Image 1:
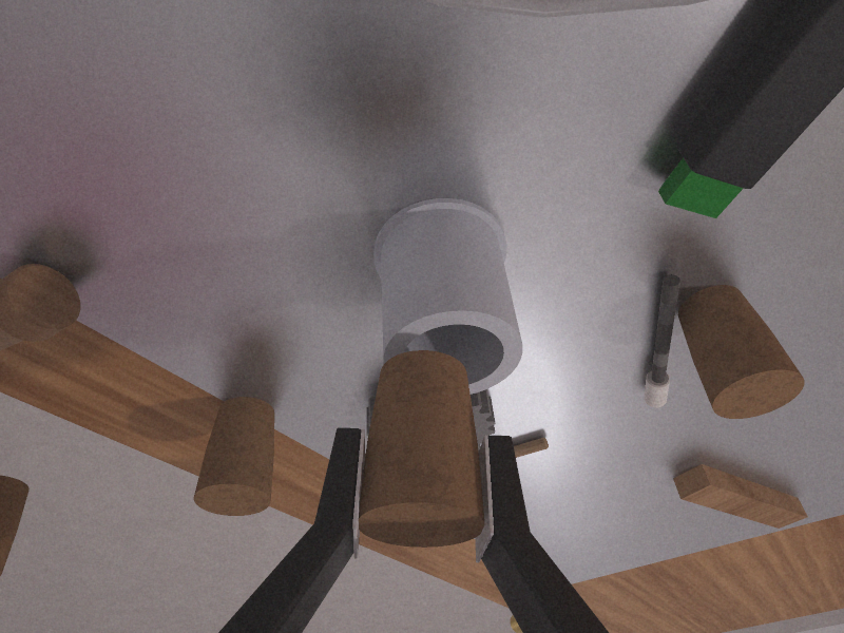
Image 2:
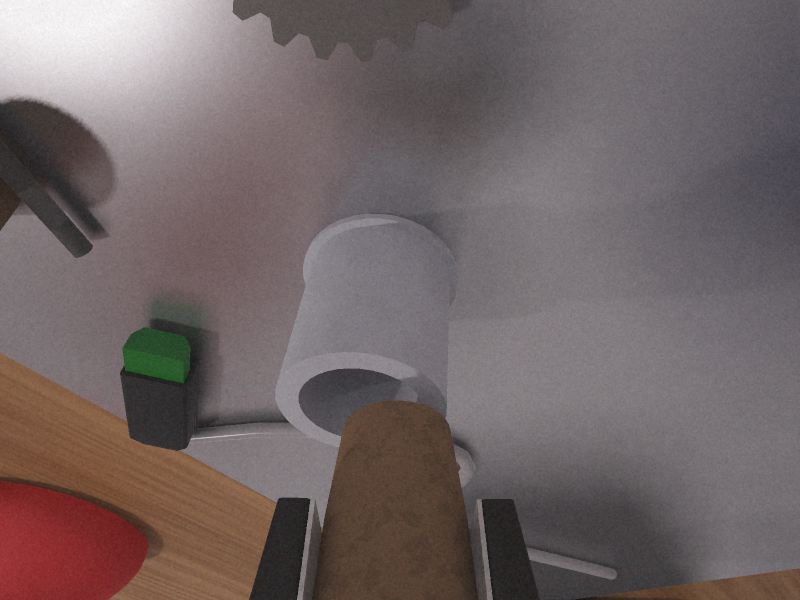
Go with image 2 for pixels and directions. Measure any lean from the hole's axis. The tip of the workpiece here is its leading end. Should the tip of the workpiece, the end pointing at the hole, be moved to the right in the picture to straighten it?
Yes
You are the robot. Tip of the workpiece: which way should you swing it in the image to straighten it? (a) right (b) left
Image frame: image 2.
a
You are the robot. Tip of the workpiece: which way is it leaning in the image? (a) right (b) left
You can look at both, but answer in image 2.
b
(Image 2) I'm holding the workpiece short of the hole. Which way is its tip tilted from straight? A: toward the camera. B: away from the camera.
B
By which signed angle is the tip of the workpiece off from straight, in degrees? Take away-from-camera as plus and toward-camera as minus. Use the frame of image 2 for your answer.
+3°
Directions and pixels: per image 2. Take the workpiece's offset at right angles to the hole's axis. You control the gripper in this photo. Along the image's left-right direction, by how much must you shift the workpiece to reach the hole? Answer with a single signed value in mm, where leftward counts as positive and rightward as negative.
+7 mm
